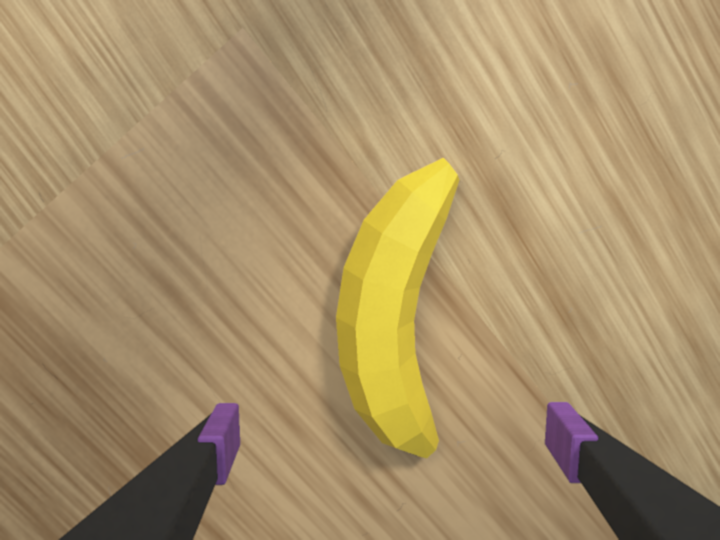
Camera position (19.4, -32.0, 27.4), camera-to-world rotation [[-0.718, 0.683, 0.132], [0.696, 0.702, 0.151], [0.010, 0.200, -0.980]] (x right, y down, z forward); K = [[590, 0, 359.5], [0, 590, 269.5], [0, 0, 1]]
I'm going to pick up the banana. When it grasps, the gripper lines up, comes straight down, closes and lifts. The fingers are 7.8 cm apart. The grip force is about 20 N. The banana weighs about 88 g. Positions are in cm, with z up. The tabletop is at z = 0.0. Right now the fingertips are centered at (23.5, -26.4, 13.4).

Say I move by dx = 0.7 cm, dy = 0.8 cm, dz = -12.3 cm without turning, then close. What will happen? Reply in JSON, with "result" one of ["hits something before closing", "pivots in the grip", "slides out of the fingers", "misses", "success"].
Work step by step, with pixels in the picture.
Open fingertips: (293, 324) and (461, 324)
Their height above the table: 1.1 cm
Way in: clear.
The fingers overlap it by 2.0 cm from their tips.
Width at the pads: 3.5 cm
Once gripped, the pads press on it head-on.
Weight: about 88 g
Center of mass: (390, 318), 0.5 cm horizontally from the middle of where it's gripped
The pads can hold that.
Answer: {"result": "success"}

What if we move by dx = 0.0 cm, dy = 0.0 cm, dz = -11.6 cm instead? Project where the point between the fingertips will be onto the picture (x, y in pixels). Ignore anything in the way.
(376, 306)

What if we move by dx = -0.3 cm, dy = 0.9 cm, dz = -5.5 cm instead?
(406, 362)

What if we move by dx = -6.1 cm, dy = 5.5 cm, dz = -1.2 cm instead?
(688, 393)

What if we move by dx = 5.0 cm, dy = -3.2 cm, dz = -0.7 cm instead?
(176, 454)

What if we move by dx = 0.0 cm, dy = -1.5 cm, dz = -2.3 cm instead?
(353, 354)

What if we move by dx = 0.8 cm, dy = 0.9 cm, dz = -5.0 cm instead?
(384, 388)

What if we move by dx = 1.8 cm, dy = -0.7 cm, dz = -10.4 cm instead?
(335, 331)

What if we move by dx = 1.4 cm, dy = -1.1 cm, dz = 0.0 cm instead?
(322, 432)
